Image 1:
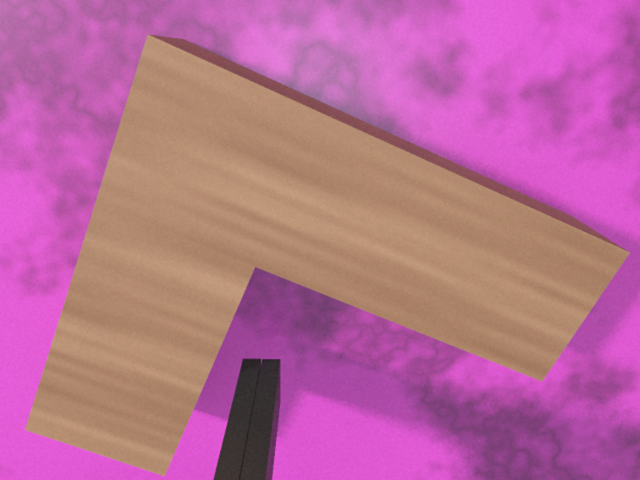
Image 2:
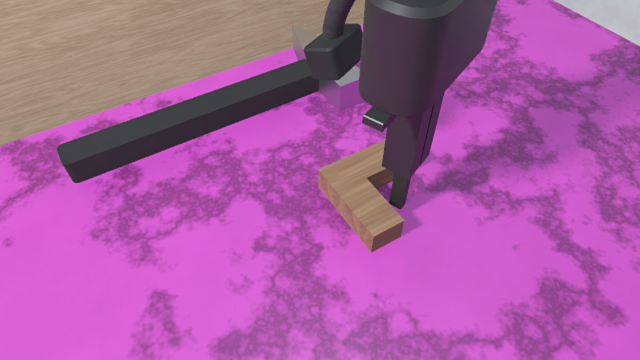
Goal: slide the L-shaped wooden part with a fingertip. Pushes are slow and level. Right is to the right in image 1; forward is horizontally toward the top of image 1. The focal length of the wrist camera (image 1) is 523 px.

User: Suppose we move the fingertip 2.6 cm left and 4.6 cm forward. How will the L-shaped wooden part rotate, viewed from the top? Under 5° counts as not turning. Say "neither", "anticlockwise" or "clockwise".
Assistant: clockwise

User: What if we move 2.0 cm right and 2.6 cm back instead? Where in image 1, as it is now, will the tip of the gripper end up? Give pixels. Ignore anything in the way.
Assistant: [355, 475]
